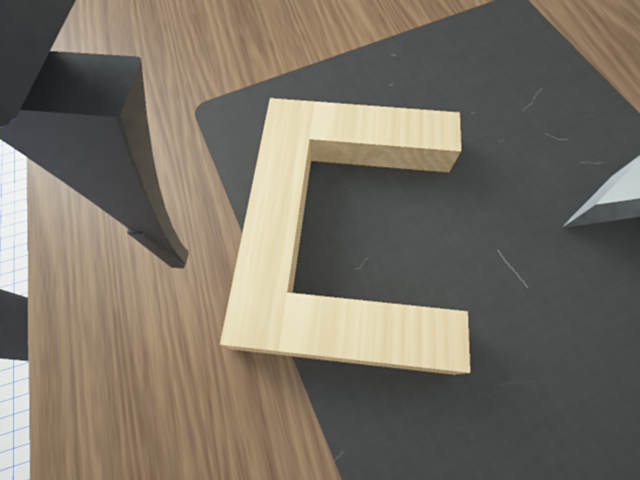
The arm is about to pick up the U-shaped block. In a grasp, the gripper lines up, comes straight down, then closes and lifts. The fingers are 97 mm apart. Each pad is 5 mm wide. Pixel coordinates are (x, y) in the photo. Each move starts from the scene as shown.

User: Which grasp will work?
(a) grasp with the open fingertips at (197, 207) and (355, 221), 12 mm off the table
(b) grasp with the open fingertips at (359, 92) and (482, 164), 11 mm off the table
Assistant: (a)
